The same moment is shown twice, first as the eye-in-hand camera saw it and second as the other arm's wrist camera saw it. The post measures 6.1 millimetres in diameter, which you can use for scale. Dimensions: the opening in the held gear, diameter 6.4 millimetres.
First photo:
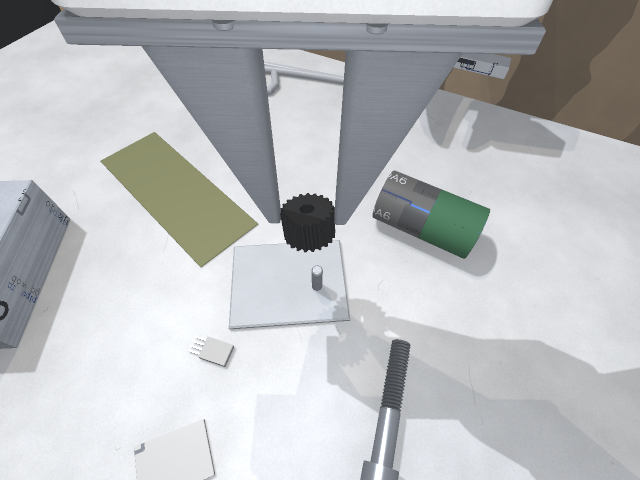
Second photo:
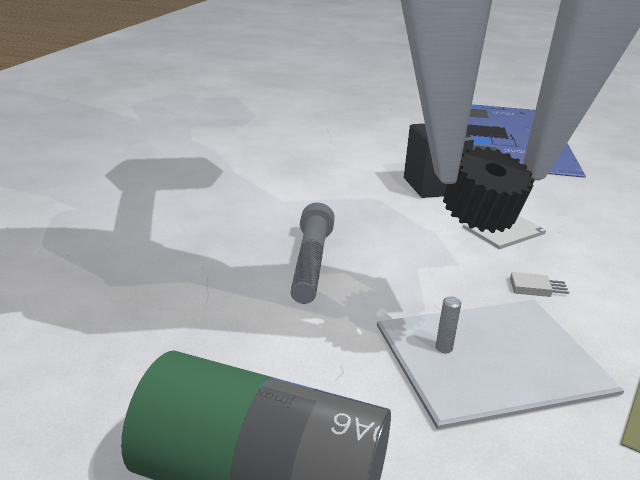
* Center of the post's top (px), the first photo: [317, 269]
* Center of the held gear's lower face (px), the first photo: [309, 234]
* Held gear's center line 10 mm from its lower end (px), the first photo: [307, 217]
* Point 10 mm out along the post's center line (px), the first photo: [317, 260]
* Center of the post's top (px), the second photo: [452, 300]
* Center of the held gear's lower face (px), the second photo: [479, 207]
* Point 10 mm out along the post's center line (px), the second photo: [457, 274]
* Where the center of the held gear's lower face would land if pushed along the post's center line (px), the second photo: [462, 299]
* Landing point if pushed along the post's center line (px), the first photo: [310, 270]
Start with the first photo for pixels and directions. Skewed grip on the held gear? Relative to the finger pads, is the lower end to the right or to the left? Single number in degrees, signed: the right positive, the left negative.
5
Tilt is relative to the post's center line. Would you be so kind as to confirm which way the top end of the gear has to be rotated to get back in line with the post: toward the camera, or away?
Toward
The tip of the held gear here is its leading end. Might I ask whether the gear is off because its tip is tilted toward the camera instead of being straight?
Yes
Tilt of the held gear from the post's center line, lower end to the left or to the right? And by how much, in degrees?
Right, 4°
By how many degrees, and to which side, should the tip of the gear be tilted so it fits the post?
4° to the left
